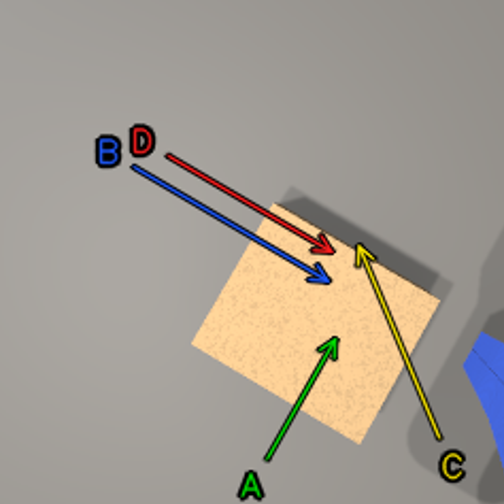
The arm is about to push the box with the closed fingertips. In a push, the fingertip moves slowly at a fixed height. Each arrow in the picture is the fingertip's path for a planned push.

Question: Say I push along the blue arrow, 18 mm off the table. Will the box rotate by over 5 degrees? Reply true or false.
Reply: true

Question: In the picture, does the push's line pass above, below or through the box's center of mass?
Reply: Above it

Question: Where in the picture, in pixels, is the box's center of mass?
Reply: (316, 314)

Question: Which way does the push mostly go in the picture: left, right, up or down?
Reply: right
